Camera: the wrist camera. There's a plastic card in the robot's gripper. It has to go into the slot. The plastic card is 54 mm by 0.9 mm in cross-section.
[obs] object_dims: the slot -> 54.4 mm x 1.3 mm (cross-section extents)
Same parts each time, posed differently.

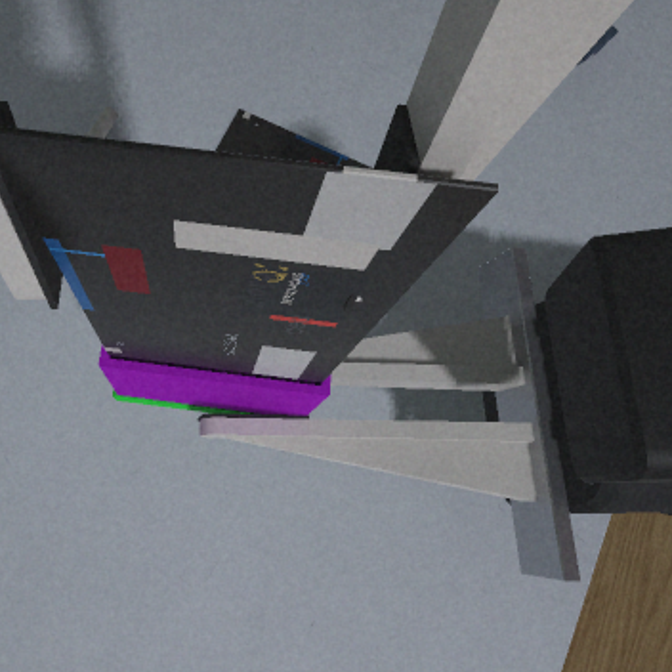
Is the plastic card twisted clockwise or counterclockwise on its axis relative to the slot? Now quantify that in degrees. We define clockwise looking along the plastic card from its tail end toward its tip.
0°
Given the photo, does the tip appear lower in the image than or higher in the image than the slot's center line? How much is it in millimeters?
0 mm
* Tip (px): x=215, y=367
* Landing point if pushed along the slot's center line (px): x=214, y=369
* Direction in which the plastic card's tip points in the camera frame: [0.00, 0.28, 0.96]

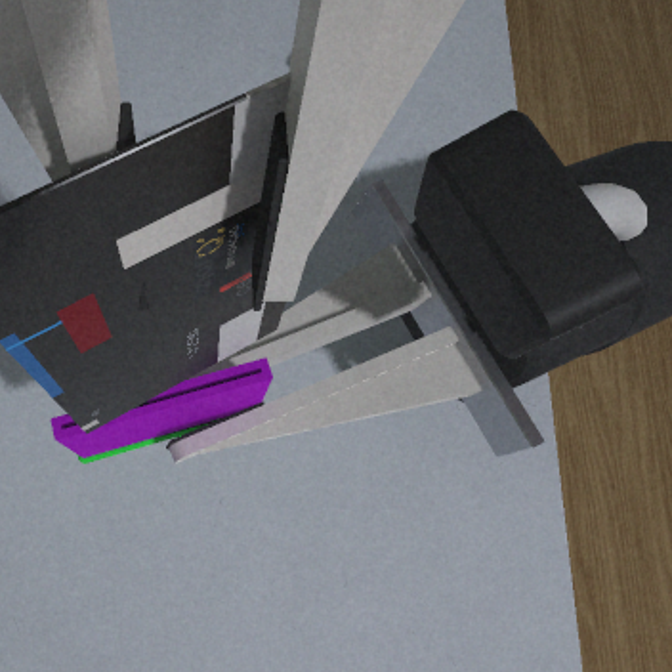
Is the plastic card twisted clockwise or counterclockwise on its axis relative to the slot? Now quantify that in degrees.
Counterclockwise, 14°
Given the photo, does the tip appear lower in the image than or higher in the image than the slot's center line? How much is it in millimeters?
Higher, 3 mm
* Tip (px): x=184, y=379
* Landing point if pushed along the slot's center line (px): x=185, y=388
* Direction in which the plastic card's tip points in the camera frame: [0.01, 0.34, 0.94]

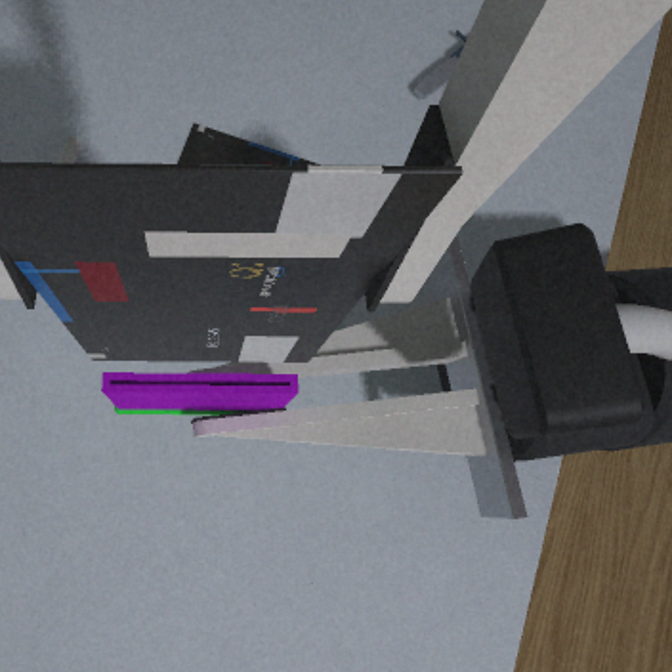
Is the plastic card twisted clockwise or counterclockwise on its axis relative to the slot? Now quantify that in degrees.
0°
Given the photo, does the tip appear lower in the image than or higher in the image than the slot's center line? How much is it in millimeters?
0 mm
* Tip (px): x=200, y=360
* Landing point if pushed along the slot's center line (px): x=200, y=382
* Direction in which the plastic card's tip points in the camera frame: [0.00, 0.24, 0.97]

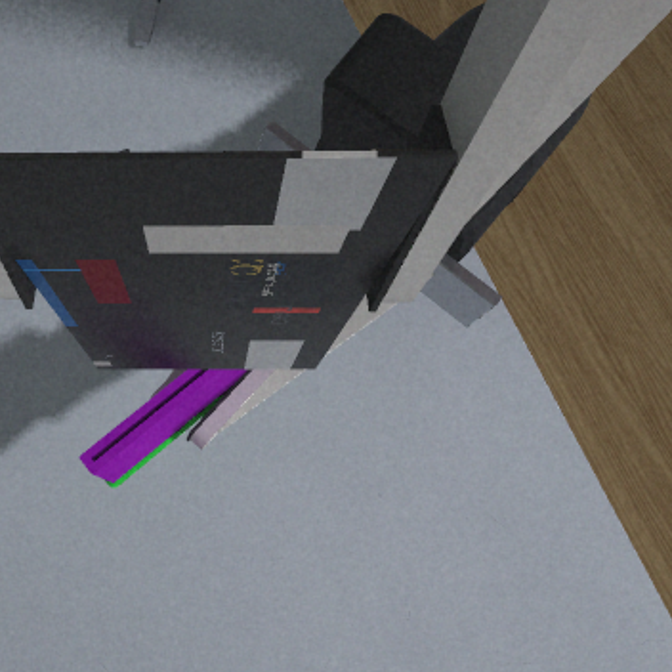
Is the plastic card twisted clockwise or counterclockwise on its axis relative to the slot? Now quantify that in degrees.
Clockwise, 40°
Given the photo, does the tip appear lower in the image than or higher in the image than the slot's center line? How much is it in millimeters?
Higher, 4 mm
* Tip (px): x=206, y=368
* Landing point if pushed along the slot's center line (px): x=206, y=378
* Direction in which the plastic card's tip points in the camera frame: [0.02, 0.28, 0.96]

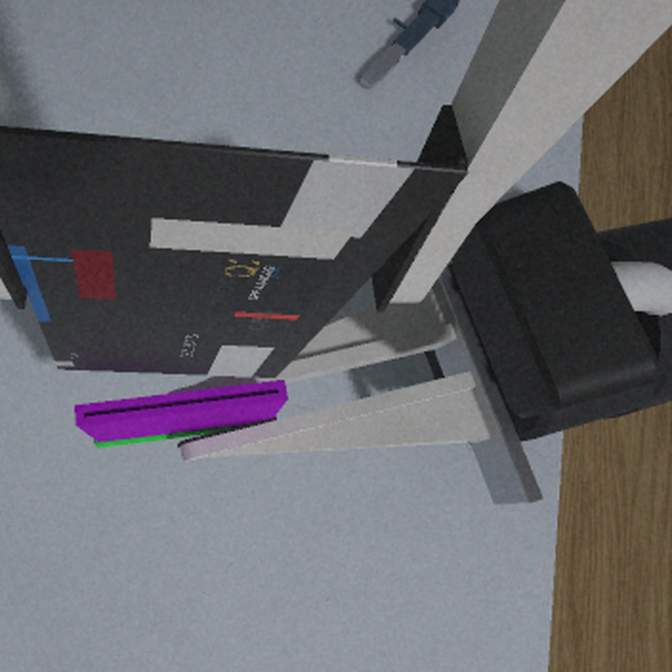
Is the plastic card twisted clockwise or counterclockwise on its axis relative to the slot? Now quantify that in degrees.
Clockwise, 8°
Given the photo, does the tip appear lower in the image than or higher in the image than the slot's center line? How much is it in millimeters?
Higher, 4 mm
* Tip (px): x=169, y=372
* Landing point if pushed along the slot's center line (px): x=172, y=388
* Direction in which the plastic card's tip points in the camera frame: [-0.13, 0.31, 0.94]

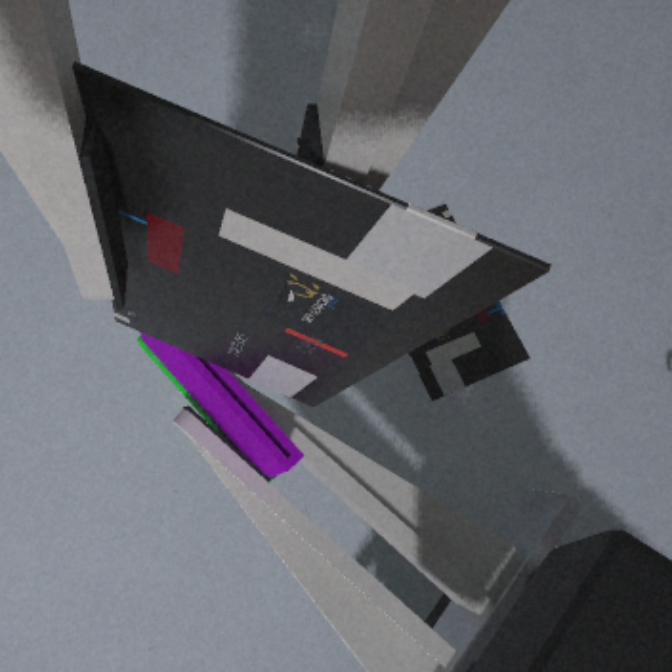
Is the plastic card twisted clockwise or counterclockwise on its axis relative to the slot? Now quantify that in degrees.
Counterclockwise, 26°
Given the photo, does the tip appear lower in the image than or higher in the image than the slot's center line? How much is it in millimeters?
Higher, 2 mm
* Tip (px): x=214, y=362
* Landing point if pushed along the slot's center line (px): x=213, y=366
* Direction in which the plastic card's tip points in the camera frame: [-0.09, 0.26, 0.96]

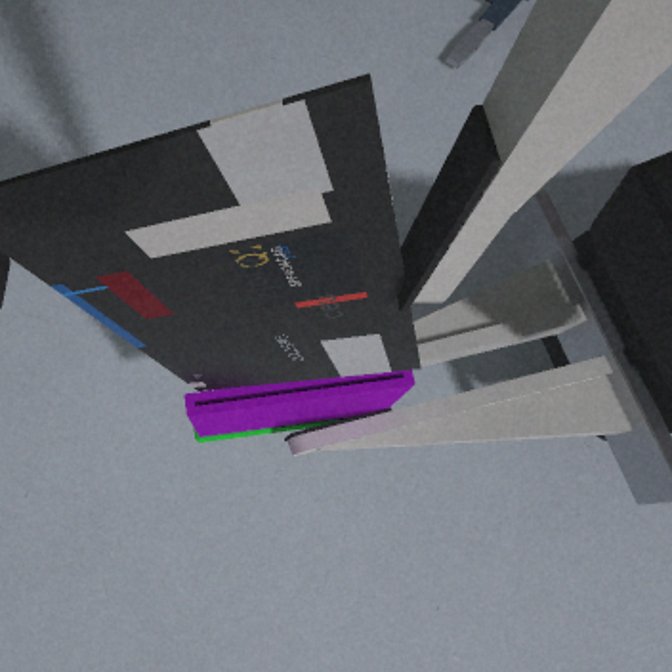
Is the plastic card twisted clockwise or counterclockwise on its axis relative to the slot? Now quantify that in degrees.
Clockwise, 7°
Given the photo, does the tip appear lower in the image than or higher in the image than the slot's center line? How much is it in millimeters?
0 mm
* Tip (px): x=301, y=379
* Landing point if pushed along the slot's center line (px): x=298, y=389
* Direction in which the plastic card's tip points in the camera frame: [0.39, 0.34, 0.86]

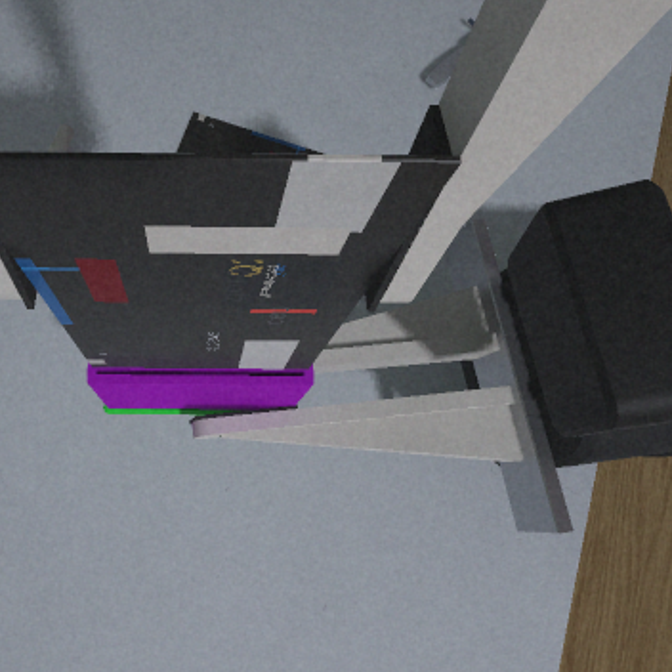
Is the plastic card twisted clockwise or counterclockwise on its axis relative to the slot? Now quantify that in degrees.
0°
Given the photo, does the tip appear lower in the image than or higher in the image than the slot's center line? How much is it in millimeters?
0 mm
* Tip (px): x=200, y=366
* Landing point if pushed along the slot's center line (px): x=200, y=372
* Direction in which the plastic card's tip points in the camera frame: [0.00, 0.28, 0.96]
